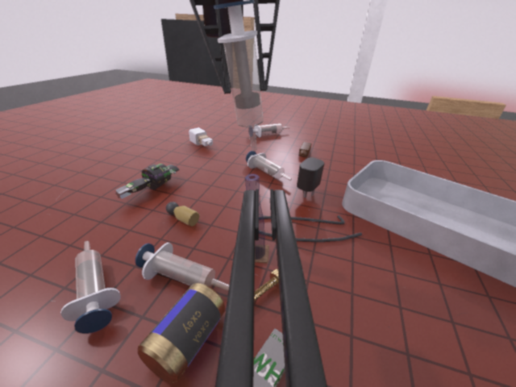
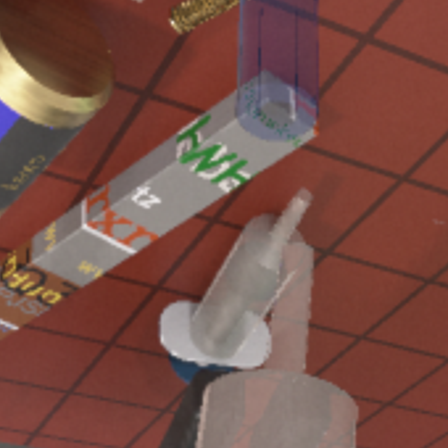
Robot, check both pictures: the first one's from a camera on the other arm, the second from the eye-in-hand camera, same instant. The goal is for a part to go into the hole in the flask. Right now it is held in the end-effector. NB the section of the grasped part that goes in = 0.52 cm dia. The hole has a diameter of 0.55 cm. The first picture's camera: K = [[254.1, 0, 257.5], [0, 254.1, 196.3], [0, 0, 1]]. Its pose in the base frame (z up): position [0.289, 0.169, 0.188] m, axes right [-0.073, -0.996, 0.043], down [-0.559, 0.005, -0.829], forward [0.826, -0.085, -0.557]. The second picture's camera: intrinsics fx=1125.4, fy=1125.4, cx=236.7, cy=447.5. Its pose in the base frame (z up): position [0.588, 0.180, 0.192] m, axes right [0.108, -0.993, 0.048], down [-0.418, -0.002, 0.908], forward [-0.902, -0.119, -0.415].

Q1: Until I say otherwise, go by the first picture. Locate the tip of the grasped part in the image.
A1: (254, 149)

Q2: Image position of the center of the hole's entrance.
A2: (252, 177)

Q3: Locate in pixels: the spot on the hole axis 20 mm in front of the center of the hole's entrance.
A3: (250, 154)

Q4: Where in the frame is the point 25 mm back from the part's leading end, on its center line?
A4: (249, 117)

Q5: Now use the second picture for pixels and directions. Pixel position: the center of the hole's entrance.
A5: (277, 115)

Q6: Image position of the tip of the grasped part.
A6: (298, 251)

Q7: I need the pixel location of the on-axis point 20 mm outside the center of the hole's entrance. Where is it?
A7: (275, 233)

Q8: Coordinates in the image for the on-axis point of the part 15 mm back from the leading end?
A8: (286, 354)

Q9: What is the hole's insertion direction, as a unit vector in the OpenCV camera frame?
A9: [0.03, -0.90, 0.43]

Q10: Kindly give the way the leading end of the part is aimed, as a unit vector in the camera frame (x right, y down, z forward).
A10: [0.12, -0.91, 0.39]

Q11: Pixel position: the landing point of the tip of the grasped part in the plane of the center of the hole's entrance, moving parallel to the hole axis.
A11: (298, 113)

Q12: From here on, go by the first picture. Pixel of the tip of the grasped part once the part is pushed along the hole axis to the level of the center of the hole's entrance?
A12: (255, 176)

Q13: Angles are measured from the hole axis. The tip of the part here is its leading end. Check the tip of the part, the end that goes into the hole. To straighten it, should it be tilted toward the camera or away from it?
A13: Toward the camera

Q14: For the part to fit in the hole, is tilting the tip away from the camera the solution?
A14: No

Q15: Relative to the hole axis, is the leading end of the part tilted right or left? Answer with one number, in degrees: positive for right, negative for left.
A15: 5

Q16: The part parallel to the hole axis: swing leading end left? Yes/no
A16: Yes

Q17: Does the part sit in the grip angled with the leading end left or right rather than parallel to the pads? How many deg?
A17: 5 degrees right
